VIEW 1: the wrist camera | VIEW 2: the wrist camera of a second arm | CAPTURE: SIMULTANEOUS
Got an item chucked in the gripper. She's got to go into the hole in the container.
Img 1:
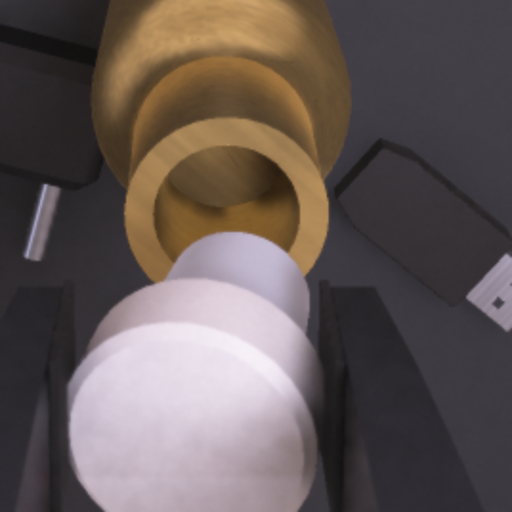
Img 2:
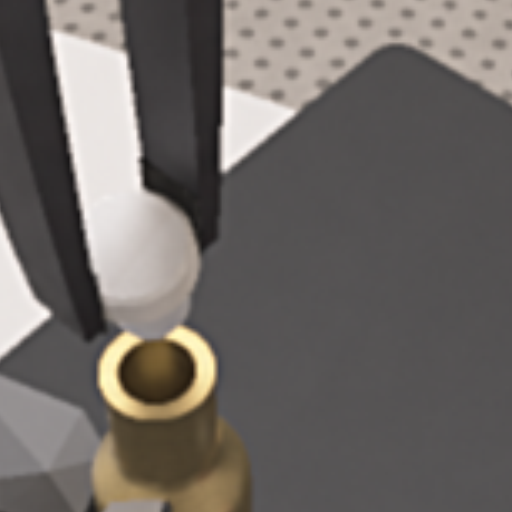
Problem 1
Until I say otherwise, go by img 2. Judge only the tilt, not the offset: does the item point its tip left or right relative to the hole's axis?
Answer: Right
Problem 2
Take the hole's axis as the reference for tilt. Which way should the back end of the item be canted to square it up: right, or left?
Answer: It should be canted right.
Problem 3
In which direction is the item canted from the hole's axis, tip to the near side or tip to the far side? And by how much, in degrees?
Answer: Far side, 11°
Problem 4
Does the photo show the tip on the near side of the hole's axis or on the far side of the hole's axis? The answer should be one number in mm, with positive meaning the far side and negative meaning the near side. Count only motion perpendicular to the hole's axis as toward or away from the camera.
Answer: 0
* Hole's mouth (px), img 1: (226, 215)
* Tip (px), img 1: (238, 296)
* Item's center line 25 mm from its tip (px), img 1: (185, 445)
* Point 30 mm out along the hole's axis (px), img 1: (232, 334)
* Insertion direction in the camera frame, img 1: [0.00, -0.22, 0.98]
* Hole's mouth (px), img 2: (156, 370)
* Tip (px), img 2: (151, 305)
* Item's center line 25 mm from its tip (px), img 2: (128, 245)
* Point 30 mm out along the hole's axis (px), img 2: (144, 278)
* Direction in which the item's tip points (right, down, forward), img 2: [0.11, 0.35, 0.93]
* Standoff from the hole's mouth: 21 mm
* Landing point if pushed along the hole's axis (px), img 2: (160, 368)
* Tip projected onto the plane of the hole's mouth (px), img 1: (233, 216)
